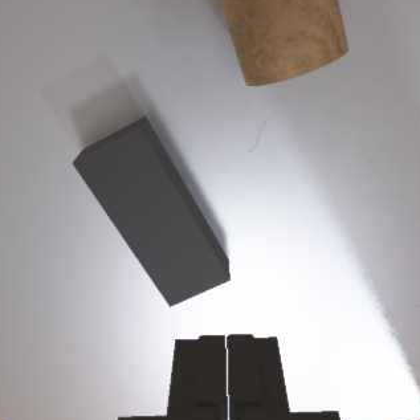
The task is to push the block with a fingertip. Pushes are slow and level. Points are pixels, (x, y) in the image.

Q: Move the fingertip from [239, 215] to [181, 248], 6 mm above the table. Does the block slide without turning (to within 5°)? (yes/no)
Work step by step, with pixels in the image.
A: In the image, it goes mostly left.
The center of mass is at [158, 216].
The push's line passes below the center of mass.
Pushing left, below the center of mass, turns it clockwise.
Answer: no
